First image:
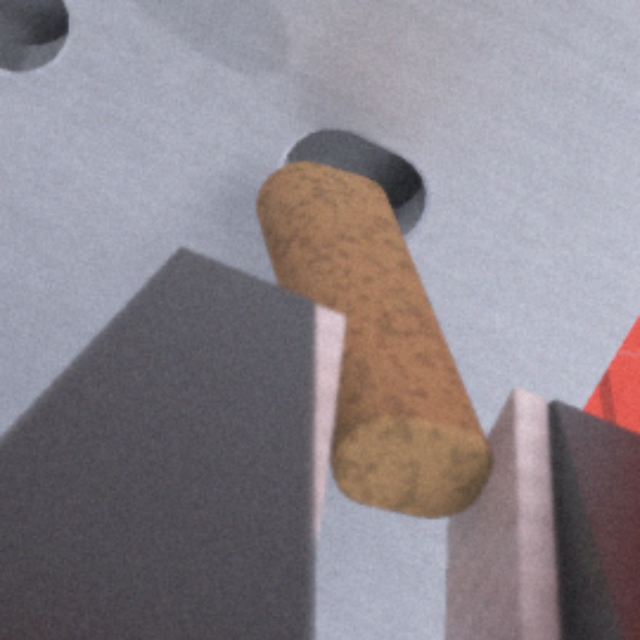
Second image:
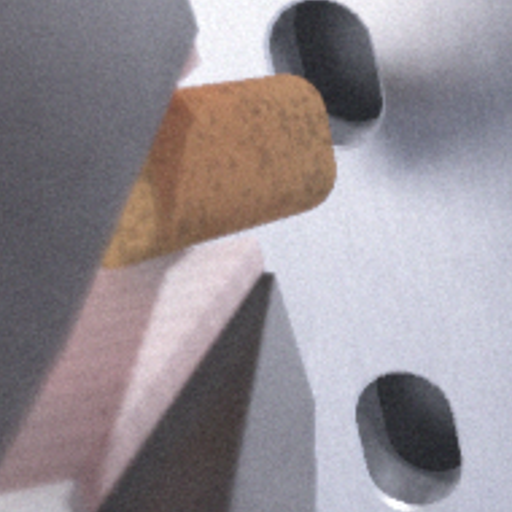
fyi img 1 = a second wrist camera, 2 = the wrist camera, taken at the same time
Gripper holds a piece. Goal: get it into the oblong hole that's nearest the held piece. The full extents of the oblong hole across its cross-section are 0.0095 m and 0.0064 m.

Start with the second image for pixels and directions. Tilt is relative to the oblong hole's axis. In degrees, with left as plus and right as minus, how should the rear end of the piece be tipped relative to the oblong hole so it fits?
-2°
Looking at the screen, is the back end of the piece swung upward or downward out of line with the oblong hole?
upward
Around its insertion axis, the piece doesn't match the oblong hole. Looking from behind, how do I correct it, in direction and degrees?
Clockwise by 4°
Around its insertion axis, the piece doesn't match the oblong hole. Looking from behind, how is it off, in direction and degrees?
Counter-clockwise by 4°
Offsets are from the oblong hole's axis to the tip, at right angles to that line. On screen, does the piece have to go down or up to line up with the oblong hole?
Up
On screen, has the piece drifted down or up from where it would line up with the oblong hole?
Down
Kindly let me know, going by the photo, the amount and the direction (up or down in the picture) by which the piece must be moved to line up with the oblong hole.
Up, 2.4 mm
